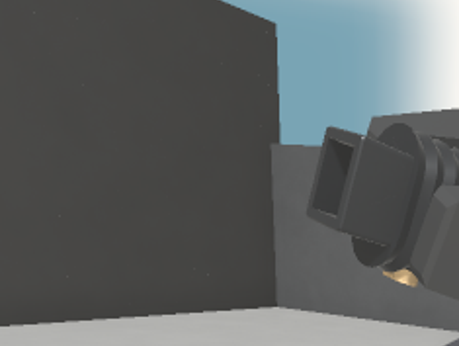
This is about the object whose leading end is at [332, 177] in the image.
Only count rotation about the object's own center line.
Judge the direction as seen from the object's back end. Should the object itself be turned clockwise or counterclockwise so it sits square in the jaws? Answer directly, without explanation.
counterclockwise
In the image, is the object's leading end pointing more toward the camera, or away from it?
toward
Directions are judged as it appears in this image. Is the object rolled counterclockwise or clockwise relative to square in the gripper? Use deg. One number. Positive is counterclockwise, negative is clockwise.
18
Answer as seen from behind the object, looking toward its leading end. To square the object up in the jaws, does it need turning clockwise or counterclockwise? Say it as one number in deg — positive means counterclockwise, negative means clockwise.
18
